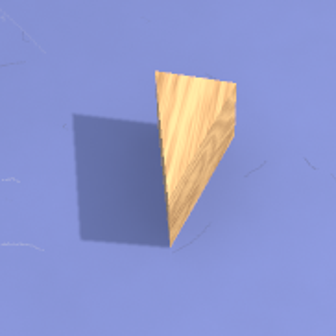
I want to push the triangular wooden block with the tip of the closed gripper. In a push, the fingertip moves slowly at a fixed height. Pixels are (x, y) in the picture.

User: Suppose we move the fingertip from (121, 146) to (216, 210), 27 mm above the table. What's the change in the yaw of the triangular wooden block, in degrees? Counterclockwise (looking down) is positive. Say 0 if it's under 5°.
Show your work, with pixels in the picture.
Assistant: In the picture, it goes mostly right.
The center of mass is at (187, 142). Projected to the push's height, it's at (187, 133).
The push's line passes below the center of mass.
Pushing right, below the center of mass, turns it counterclockwise.
Answer: 35
